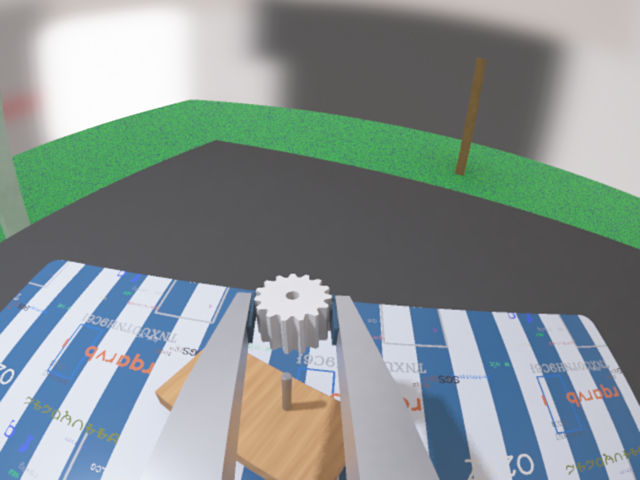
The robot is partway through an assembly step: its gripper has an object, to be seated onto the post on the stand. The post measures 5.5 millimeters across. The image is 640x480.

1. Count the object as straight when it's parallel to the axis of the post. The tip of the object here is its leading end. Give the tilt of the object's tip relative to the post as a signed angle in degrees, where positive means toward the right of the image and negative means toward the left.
+4°
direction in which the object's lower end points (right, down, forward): [0.00, 0.88, 0.47]
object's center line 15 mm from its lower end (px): [292, 302]
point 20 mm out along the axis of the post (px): [286, 352]
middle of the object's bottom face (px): [294, 328]
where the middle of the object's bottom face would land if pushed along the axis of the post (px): [293, 375]
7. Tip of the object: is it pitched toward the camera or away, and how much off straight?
Toward, 4°
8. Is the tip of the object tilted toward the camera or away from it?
toward
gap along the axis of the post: 36.7 mm
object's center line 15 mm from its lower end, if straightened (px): [295, 304]
